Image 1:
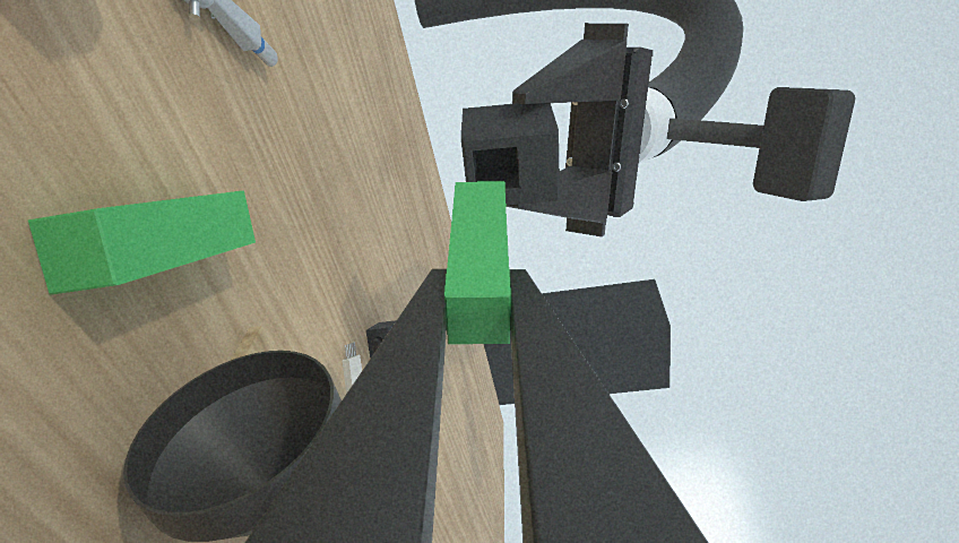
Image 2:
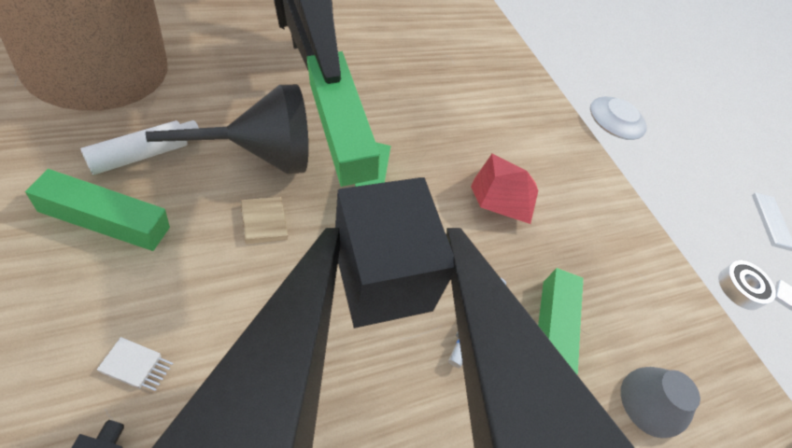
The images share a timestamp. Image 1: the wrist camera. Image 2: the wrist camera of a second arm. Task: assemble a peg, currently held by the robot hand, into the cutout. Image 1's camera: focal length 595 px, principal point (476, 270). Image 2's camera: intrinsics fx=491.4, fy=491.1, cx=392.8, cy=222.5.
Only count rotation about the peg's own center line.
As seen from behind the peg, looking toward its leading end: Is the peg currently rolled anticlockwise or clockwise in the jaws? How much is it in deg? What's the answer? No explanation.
1° anticlockwise
